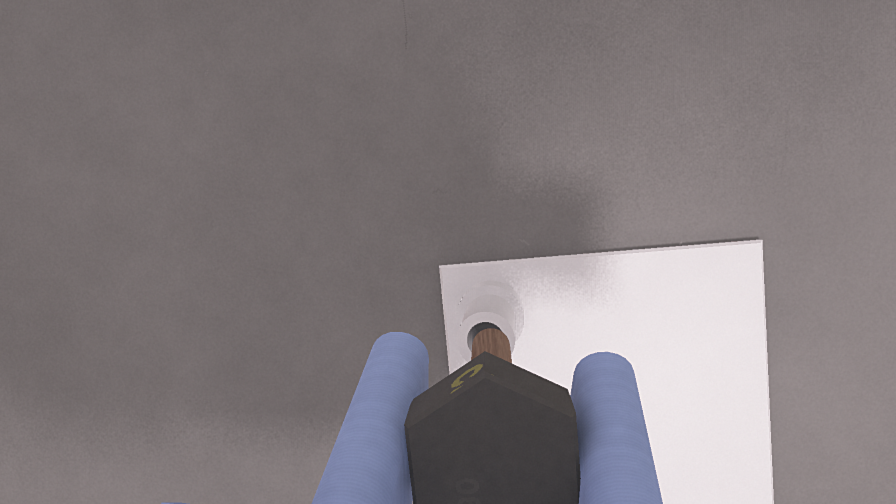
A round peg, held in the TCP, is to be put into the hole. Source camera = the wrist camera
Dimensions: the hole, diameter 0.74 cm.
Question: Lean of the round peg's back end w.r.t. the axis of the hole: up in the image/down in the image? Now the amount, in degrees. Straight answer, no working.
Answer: 3 degrees down
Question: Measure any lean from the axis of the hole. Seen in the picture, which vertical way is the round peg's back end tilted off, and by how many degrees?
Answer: Down, 3°
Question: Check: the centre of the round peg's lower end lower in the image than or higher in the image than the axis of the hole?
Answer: higher
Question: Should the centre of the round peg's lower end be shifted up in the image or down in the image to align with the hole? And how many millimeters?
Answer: 1 mm down
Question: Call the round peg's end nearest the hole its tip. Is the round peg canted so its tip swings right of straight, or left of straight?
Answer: Left
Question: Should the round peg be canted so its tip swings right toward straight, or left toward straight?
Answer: Right
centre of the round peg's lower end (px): (491, 346)
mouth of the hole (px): (485, 340)
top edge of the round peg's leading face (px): (491, 328)
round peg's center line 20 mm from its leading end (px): (491, 386)
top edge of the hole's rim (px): (485, 321)
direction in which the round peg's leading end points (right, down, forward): [0.06, -0.16, 0.99]
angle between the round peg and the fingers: 19 degrees
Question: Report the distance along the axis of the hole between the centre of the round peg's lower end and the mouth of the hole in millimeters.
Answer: Can't tell exactly from nearly end-on: probably 0 to 12 mm. A side view would settle it.
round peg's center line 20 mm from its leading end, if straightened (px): (486, 381)
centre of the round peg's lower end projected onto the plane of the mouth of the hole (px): (492, 336)
